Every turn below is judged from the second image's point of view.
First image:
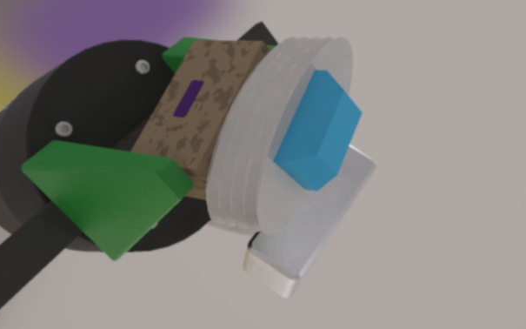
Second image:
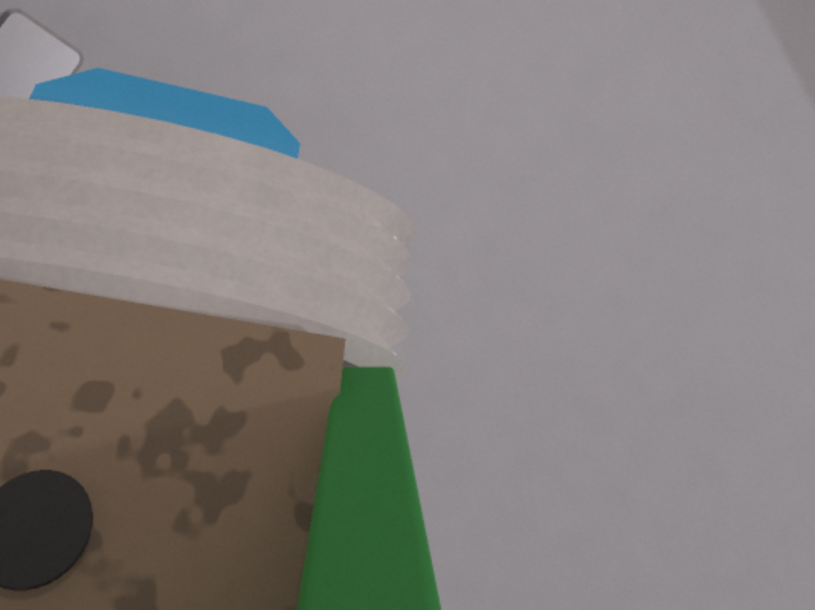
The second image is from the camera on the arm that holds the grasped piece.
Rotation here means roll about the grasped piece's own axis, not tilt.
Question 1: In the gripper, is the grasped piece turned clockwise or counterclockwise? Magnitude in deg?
Clockwise, 19 degrees

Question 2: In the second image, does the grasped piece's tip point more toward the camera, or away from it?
Away

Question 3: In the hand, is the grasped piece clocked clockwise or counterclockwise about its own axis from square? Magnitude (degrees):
Clockwise, 19 degrees
